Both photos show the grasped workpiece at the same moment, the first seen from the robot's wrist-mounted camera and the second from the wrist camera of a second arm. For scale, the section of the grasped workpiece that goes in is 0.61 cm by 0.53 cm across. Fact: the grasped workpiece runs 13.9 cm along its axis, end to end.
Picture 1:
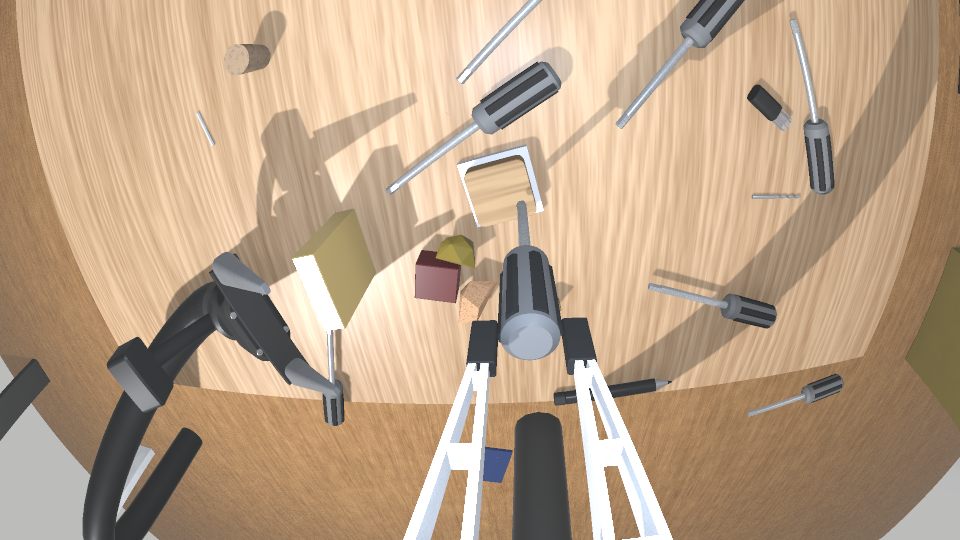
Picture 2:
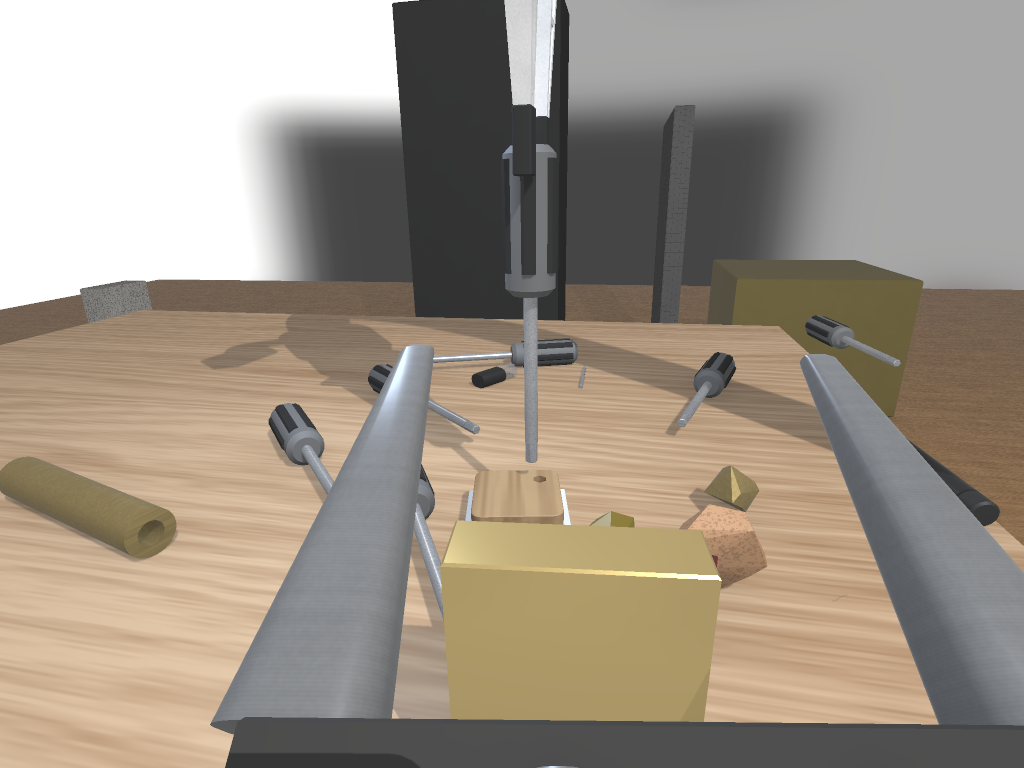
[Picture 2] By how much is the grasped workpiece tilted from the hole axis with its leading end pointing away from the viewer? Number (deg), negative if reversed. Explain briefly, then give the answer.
Leading end at (531, 460)
50 mm back along its center line: (530, 360)
If it were straight, that would be at (530, 360)
The difference has a component of 0.0 px away from the viewer
At about 0.64 px/mm, that's 0.0 / 0.64 = 0.0 mm
Its back end leans asin(0.0 / 50) = 0° that way
=> 0
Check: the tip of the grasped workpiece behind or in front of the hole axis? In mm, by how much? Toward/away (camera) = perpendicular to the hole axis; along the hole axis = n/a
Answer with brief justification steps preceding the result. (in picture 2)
Picture 2: leading end at (531, 460), hole at (539, 479)
Picture 1: leading end at (521, 204), hole at (521, 205)
Let g be the gap along the axis, d the offset away from picture 2's camera, and s the offset to the right in picture 2
s ≈ -3.9 mm
In picture 2 it looks 8.6 mm out along the axis: 0.87 g + 0.48 d = 8.6
In picture 1 it looks 0.3 mm across the axis (right is positive): 0.99 d + 0.15 s = 0.3
Solving: g = 9.4 mm, d = 0.9 mm
=> Behind, 0.9 mm
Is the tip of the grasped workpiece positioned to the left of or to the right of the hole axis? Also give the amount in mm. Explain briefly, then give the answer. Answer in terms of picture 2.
Leading end at (531, 460), hole at (539, 479)
Gap along the axis ≈ 9.3 mm
Pushed straight in, it lands at (531, 478)
Its miss has a component of 8.0 px to the left
Scale that way ≈ 2.08 px/mm
Offset = 8.0 / 2.08 = 3.8 mm
=> Left, 3.8 mm
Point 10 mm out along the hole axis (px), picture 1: (521, 210)
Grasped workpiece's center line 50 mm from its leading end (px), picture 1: (524, 236)
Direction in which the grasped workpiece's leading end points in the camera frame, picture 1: [0.07, -0.49, 0.87]
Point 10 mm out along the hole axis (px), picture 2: (539, 460)
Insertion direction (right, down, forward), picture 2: [0.02, 0.95, 0.32]
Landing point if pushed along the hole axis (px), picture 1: (521, 199)
